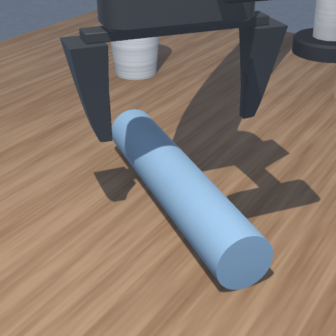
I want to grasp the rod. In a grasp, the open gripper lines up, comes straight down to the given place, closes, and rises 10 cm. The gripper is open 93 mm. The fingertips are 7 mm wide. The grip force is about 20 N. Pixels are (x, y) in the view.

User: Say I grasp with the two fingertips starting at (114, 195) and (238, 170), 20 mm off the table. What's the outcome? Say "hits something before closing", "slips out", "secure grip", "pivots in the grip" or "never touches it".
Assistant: secure grip
